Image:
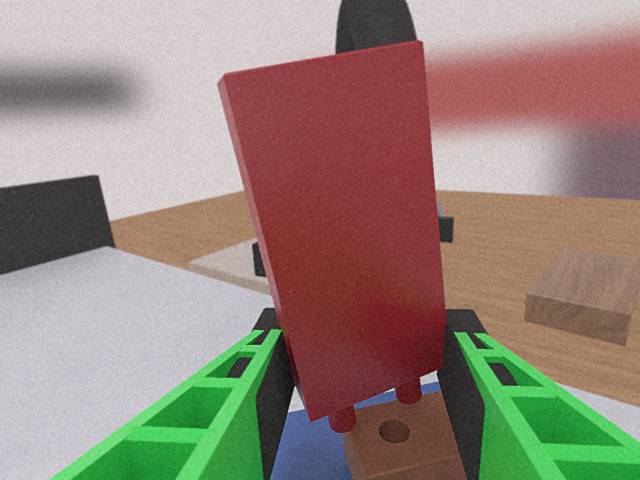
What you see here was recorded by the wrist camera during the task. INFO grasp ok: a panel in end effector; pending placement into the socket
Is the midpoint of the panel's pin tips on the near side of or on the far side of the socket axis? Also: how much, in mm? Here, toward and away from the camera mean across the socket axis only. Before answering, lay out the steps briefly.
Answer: Leading end at (376, 409), socket at (429, 423)
Gap along the axis ≈ 1.5 mm
Pushed straight in, it lands at (377, 415)
Its miss has a component of 3.9 px to the far side
Scale that way ≈ 3.17 px/mm
Offset = 3.9 / 3.17 = 1.2 mm
Final answer: 1.2 mm to the far side
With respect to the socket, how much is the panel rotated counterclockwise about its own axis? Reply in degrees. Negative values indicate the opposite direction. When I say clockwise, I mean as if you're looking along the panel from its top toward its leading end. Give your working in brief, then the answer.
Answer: Across its leading end, its midline runs from (331, 429) to (419, 391)
Matched to the socket, that would run from (329, 425) to (422, 395)
So it's rolled about 6° counterclockwise
Final answer: 6
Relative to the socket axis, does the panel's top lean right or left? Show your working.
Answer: Leading end at (376, 409)
50 mm back along its center line: (341, 204)
If it were straight, that would be at (369, 197)
The difference has a component of 26.2 px left
At about 5.22 px/mm, that's 26.2 / 5.22 = 5.0 mm
Its top leans asin(5.0 / 50) = 6° that way, so its leading end points right
Final answer: Left
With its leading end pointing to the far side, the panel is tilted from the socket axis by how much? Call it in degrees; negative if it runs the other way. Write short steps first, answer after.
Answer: Leading end at (376, 409)
50 mm back along its center line: (341, 204)
If it were straight, that would be at (369, 197)
The difference has a component of 4.7 px to the near side
At about 1.19 px/mm, that's 4.7 / 1.19 = 3.9 mm
Its top leans asin(3.9 / 50) = 4° that way, so its leading end points to the far side
Final answer: 4
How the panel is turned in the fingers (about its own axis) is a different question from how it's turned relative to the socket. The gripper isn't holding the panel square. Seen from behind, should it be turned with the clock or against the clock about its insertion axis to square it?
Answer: It should be turned with the clock.
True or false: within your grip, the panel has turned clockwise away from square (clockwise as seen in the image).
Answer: False
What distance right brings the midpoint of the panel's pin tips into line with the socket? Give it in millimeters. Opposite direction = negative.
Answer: 11.8
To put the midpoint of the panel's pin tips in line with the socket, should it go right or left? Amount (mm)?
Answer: 11.8 mm right
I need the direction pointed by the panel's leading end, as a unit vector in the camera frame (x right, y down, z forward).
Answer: [0.18, 0.92, 0.35]
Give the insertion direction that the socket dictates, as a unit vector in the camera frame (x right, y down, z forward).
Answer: [0.07, 0.95, 0.29]
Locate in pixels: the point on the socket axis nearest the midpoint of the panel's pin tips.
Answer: (429, 417)
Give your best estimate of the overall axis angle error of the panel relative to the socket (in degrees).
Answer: 7
